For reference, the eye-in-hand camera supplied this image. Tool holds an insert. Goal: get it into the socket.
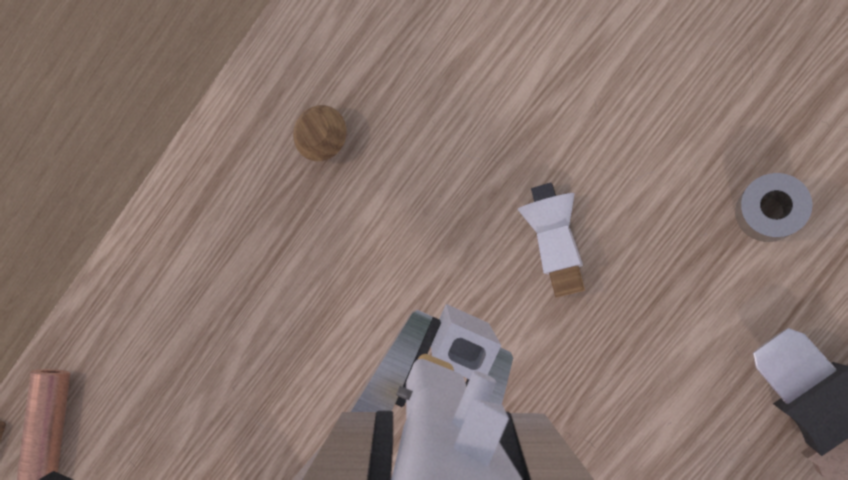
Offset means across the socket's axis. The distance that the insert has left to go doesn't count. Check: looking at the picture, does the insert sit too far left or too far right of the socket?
Too far left

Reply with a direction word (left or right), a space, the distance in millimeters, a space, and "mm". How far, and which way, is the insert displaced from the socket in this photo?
left 7 mm

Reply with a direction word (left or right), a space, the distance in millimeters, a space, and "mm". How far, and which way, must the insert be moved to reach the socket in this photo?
right 7 mm

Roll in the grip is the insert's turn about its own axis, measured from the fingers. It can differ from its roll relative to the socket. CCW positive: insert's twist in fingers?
-22°
